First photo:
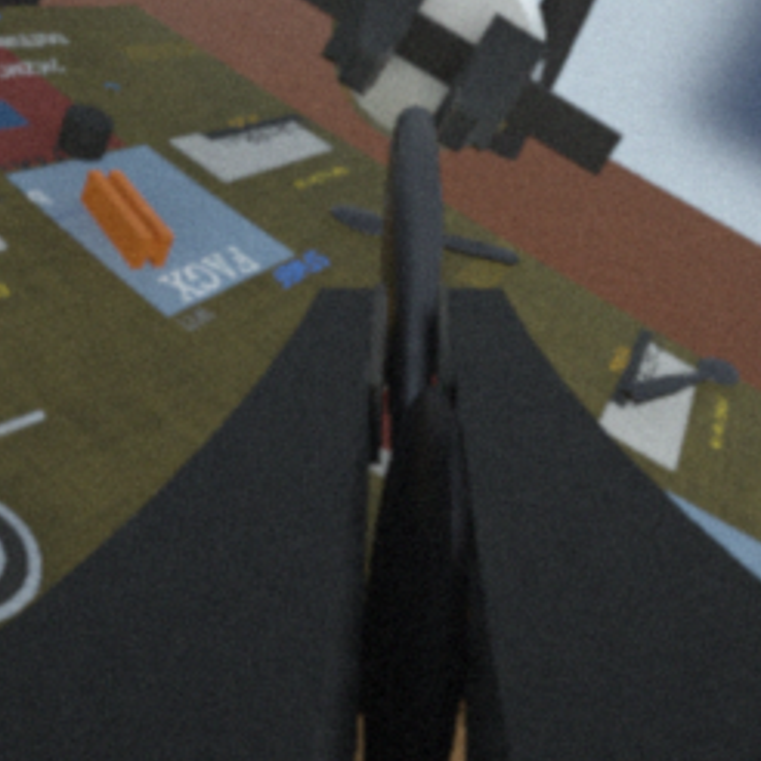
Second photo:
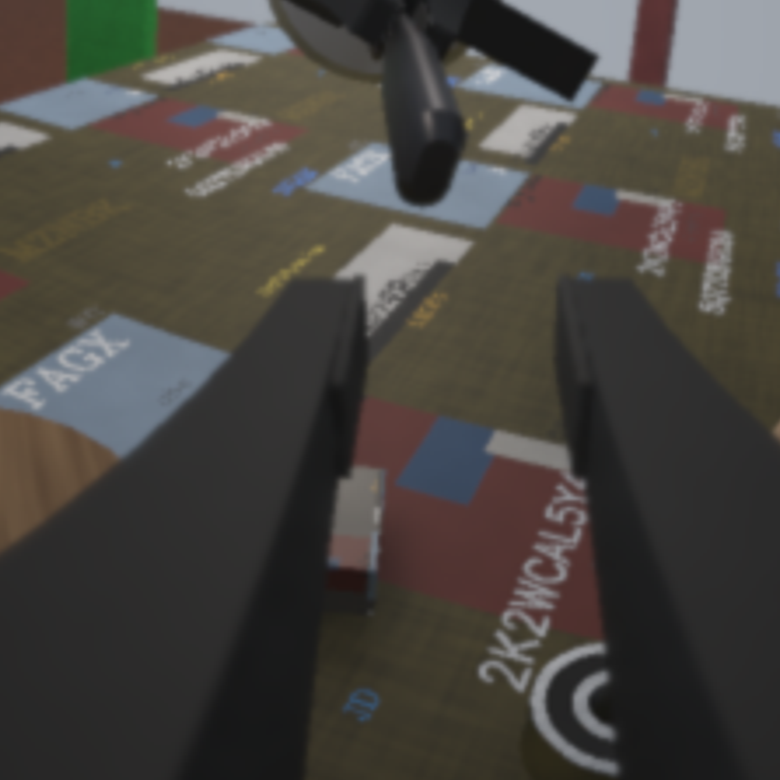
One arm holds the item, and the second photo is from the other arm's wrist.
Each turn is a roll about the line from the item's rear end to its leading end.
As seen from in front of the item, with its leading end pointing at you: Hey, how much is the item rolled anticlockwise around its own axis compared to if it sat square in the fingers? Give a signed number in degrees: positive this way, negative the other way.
+11.0
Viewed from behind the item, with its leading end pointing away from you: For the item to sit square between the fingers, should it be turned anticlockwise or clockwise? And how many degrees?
Anticlockwise, 11.0°
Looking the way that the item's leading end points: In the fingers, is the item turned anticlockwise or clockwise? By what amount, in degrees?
Clockwise, 11.0°
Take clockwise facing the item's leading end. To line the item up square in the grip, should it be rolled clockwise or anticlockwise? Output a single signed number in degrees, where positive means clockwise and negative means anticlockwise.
+11.0
